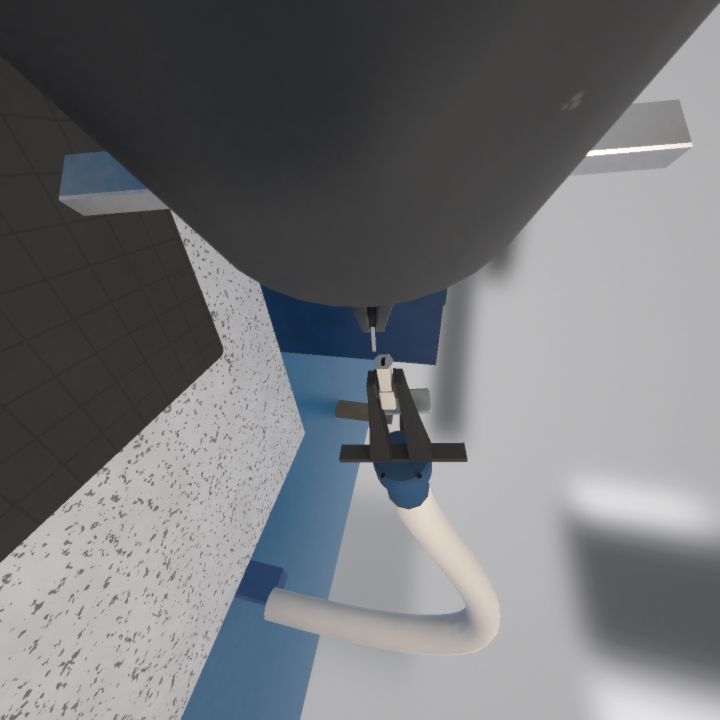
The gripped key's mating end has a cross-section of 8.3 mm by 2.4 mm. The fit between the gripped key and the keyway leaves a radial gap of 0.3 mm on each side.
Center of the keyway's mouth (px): x=383, y=361
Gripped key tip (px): x=374, y=350
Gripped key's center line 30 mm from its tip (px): x=371, y=312
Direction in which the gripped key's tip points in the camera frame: [0.07, 0.79, 0.61]
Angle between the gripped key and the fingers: 42°
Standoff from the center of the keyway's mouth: 11.0 mm
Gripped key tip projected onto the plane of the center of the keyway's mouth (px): x=376, y=361
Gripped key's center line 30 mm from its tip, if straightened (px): x=367, y=314
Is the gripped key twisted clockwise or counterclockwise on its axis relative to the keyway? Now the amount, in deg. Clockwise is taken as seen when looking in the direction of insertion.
Unclear from this view: somewhere between 2° clockwise and 28° counterclockwise. I'd look again from closer, or from another side.
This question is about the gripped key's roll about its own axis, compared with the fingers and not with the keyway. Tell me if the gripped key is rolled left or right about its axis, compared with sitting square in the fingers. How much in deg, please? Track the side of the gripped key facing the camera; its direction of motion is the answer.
Can't tell exactly from this view: somewhere between 25° left and 5° right. I'd look again from closer, or from another side.
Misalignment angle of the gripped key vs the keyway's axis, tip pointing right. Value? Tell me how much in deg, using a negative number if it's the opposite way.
-5
